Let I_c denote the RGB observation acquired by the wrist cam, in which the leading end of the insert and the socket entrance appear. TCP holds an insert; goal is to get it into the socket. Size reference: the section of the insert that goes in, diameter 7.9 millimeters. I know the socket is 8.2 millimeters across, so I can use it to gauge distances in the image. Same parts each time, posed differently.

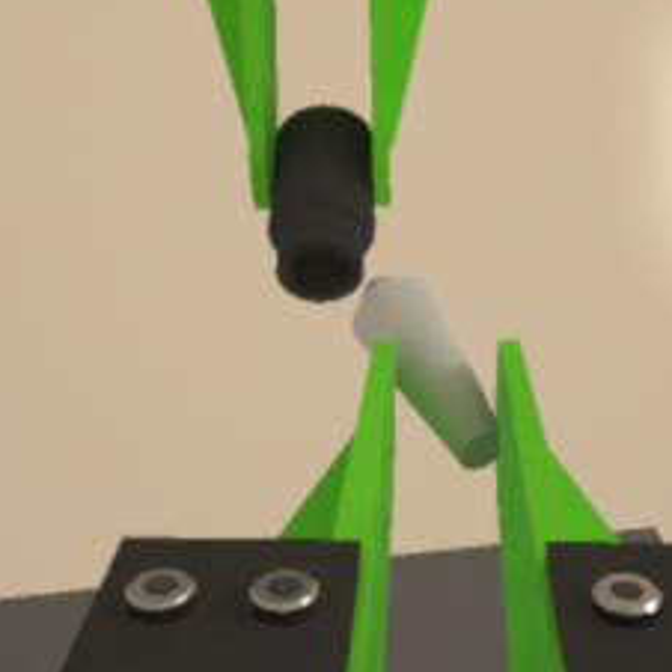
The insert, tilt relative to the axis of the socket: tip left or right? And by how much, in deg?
Left, 23°
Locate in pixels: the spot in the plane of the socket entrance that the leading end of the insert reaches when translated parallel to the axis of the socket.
x=378, y=282
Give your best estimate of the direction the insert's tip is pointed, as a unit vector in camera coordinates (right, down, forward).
[-0.43, -0.52, 0.74]

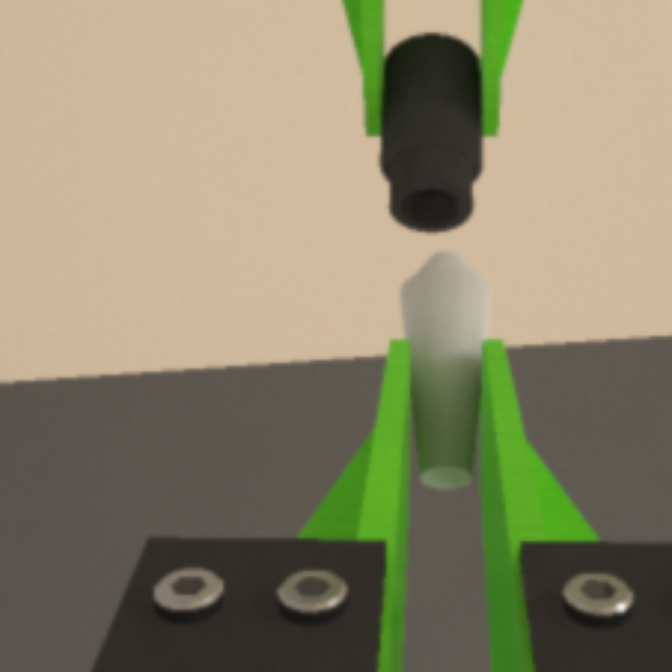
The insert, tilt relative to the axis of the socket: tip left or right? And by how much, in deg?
0°
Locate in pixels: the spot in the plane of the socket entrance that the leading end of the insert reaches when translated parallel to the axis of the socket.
x=445, y=200
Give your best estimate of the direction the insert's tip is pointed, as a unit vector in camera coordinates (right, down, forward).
[0.01, -0.76, 0.65]

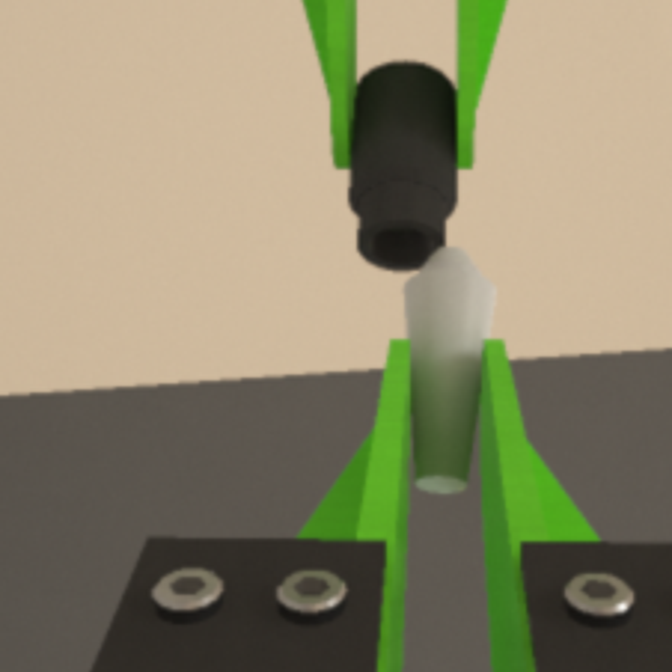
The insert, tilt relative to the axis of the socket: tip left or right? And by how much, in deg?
Right, 2°
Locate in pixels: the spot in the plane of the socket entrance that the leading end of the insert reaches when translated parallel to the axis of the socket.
x=451, y=246
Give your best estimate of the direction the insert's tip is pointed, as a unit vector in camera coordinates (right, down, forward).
[0.05, -0.83, 0.56]

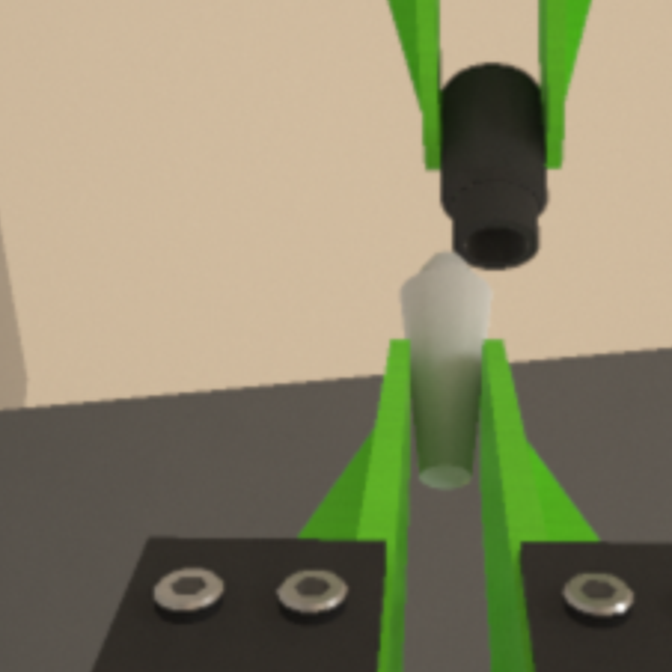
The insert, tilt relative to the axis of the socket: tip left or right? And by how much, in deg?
0°
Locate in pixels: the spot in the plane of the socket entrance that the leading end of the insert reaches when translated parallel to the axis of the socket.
x=445, y=245
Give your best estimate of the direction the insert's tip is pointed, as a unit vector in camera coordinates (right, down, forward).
[0.01, -0.76, 0.66]

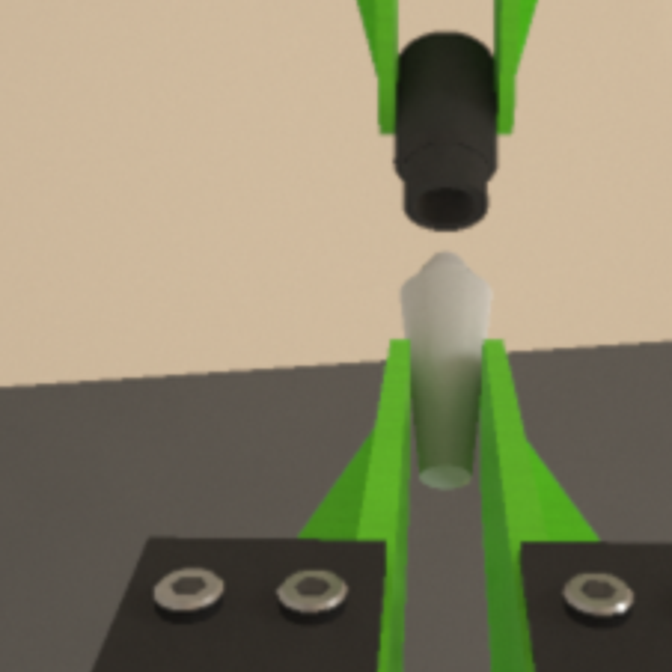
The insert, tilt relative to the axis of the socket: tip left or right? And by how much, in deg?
0°
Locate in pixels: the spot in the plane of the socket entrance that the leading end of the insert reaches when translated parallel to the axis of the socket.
x=445, y=206
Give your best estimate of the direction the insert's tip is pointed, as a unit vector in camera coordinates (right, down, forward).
[0.01, -0.76, 0.66]

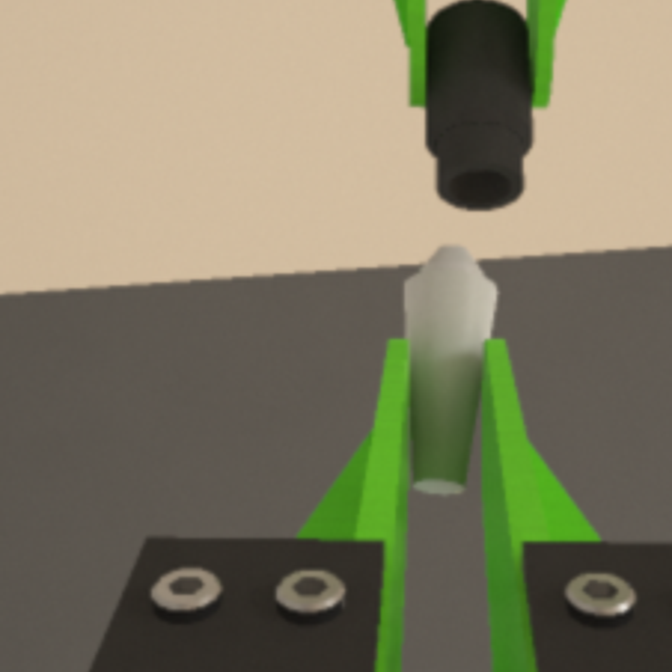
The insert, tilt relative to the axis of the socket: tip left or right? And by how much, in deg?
Right, 3°
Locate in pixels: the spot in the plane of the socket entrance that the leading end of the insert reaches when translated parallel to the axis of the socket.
x=452, y=198
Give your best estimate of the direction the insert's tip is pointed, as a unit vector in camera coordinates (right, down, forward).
[0.06, -0.86, 0.51]
